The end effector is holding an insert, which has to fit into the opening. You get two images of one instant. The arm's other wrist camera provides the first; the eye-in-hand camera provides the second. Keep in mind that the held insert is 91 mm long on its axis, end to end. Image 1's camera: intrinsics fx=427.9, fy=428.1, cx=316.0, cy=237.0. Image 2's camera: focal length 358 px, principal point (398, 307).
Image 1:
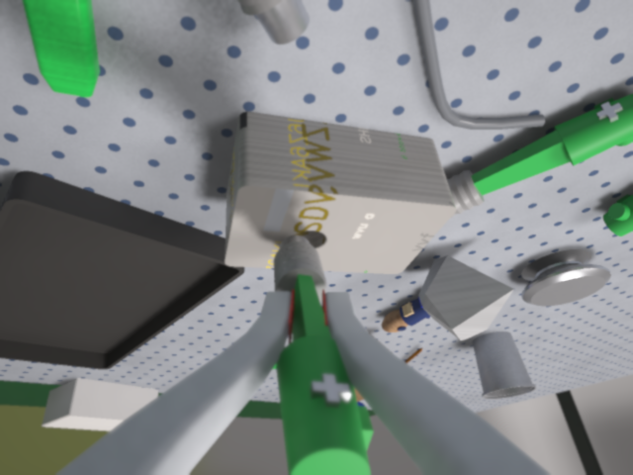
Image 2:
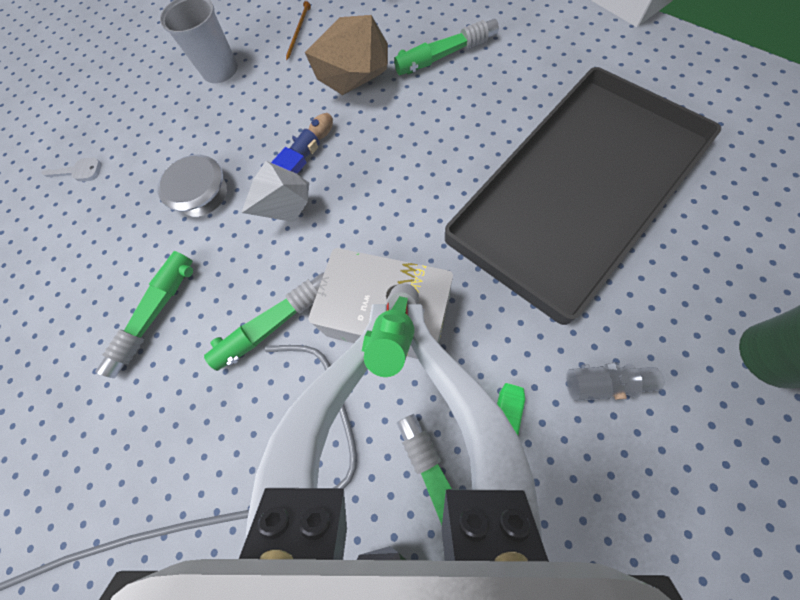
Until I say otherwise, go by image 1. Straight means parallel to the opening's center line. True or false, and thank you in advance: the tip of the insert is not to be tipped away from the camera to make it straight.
True
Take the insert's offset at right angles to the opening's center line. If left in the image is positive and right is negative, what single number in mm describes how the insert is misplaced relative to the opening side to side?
+5.1 mm
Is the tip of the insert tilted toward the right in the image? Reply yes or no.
no
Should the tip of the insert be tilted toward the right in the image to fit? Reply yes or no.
yes
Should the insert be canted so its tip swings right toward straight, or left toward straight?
Right
